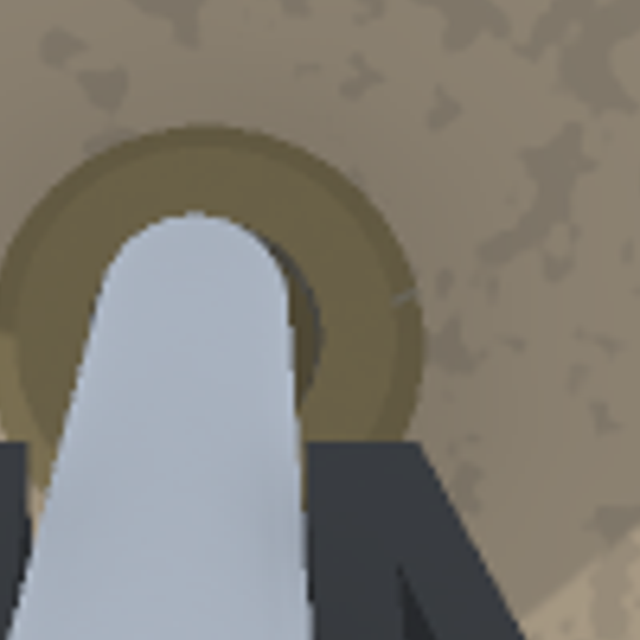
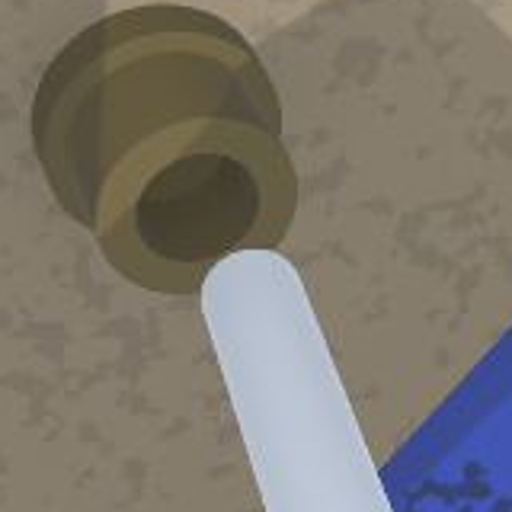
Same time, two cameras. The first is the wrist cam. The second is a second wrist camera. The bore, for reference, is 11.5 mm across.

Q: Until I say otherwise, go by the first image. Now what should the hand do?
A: Swing the held pipe's tail end 10.3° up in the image, pivoting on its tip. Then guide it straight in.
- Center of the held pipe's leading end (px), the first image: [194, 308]
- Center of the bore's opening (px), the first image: [205, 336]
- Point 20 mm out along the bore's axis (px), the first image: [205, 320]
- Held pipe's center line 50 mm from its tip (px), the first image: [175, 506]
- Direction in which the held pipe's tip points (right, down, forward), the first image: [0.01, -0.08, 1.00]
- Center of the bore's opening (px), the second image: [198, 208]
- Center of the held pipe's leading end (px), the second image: [251, 294]
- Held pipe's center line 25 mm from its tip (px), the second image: [309, 456]
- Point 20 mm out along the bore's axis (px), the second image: [265, 344]
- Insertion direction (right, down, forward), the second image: [-0.36, -0.67, 0.65]
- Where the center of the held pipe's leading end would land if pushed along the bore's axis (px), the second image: [208, 208]
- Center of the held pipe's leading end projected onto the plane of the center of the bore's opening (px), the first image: [194, 320]
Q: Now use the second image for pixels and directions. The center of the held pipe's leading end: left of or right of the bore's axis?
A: Right
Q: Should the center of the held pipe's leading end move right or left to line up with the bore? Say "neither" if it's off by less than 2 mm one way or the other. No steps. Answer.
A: neither
